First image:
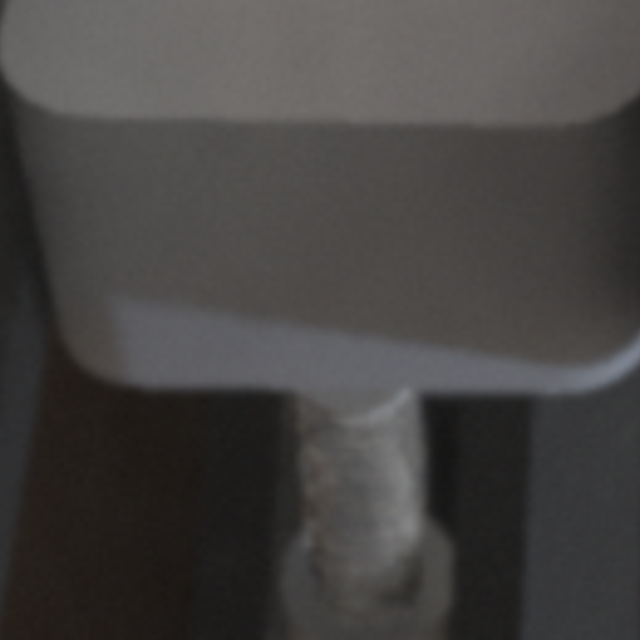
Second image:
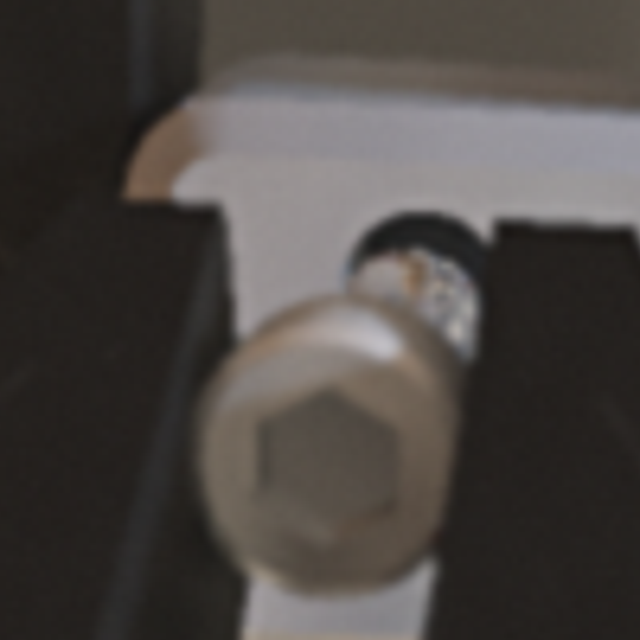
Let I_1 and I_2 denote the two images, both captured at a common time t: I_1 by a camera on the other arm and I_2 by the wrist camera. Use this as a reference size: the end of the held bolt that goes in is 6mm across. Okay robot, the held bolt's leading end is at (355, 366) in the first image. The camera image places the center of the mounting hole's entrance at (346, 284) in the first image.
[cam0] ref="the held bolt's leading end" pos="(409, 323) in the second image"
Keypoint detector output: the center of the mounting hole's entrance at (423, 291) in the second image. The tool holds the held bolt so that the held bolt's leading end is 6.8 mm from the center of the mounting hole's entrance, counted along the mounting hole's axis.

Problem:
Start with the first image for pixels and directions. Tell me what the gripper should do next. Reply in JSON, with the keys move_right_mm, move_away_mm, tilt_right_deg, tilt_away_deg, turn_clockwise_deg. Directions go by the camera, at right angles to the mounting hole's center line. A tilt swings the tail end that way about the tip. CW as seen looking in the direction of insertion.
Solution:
{"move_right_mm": 0.0, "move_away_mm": -0.2, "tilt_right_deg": 2, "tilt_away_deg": -1, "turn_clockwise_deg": 0}
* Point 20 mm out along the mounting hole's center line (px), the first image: (373, 520)
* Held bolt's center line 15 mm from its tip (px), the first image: (366, 531)
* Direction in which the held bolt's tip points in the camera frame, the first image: [0.06, -0.69, -0.72]
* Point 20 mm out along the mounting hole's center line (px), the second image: (384, 380)
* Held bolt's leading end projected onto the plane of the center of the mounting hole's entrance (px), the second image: (421, 295)
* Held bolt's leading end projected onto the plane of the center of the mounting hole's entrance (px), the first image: (345, 280)
